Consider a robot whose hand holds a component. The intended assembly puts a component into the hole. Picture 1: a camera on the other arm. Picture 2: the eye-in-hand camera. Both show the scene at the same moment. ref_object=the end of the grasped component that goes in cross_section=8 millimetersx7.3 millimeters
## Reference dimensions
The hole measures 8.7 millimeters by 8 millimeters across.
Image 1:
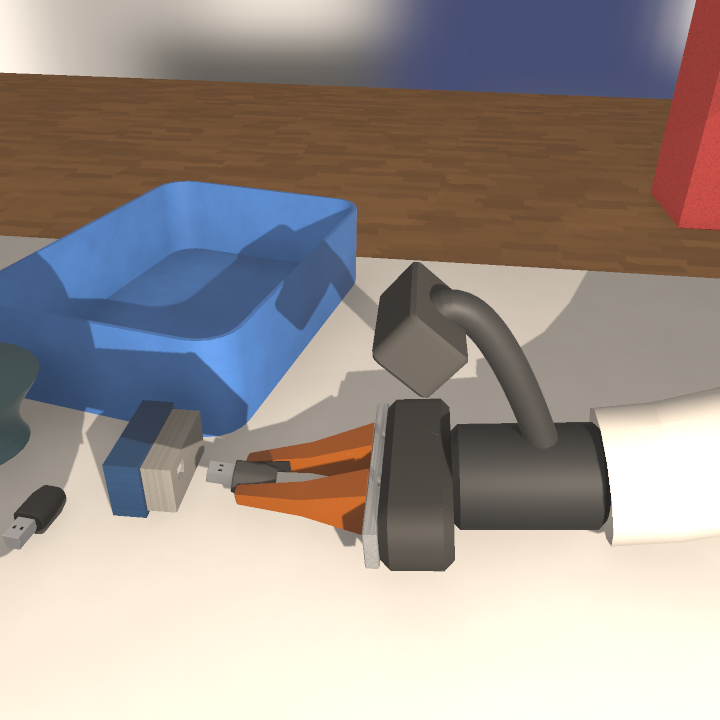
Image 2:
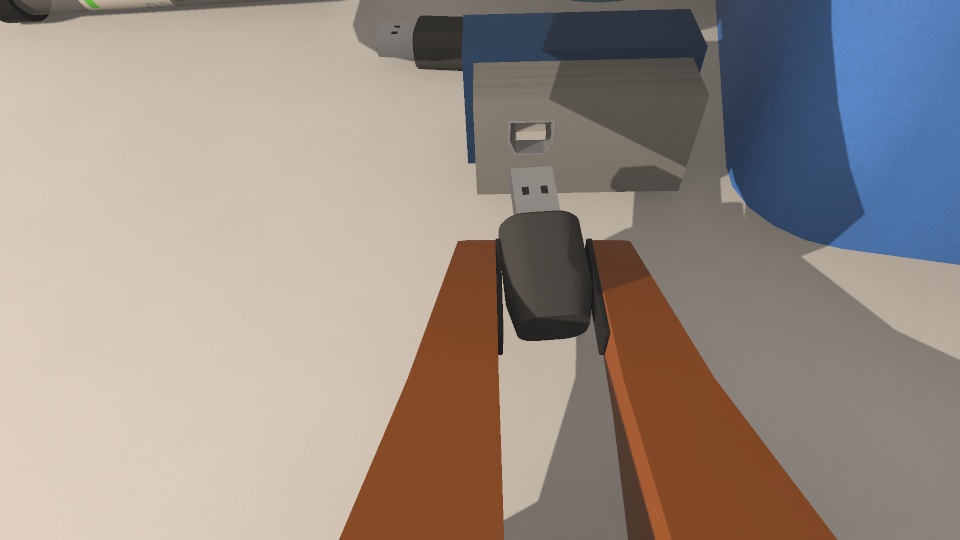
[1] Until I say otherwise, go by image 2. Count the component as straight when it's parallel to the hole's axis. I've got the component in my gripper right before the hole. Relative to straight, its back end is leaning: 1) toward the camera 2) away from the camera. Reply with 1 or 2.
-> 2
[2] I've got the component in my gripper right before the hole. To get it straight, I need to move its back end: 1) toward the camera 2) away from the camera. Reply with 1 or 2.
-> 1
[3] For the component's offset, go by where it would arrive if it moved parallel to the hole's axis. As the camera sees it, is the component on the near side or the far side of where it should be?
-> the near side
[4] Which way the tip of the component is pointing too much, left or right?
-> It points too much to the left.
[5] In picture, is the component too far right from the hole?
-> No
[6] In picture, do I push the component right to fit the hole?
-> Yes
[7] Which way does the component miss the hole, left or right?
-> left
